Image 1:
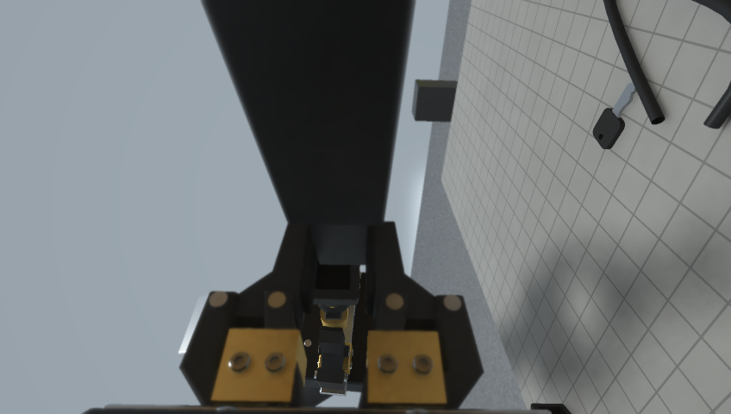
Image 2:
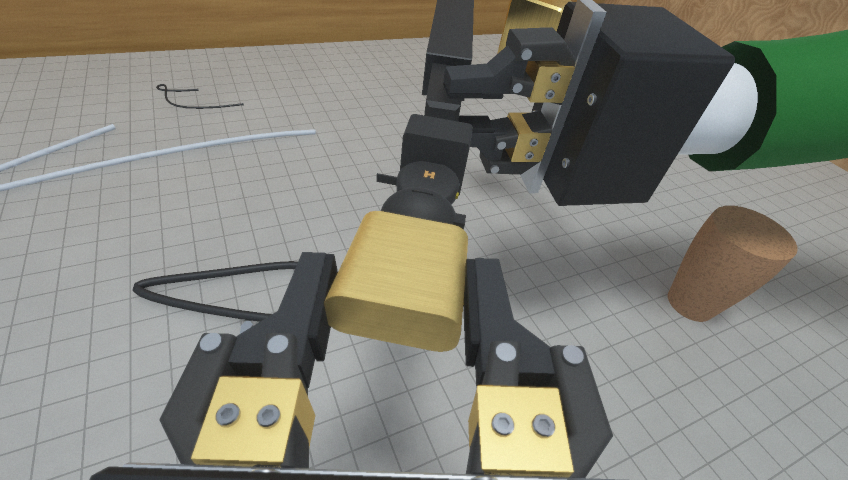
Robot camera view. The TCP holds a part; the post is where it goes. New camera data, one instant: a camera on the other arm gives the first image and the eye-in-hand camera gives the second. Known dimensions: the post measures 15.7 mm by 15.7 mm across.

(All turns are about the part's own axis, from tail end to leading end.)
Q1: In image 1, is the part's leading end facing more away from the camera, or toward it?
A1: Toward
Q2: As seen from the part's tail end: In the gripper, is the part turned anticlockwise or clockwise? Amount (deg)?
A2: Clockwise, 5 degrees
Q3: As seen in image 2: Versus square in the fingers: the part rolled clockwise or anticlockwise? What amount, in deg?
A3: Clockwise, 5 degrees
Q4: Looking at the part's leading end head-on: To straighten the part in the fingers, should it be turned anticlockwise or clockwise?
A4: Clockwise
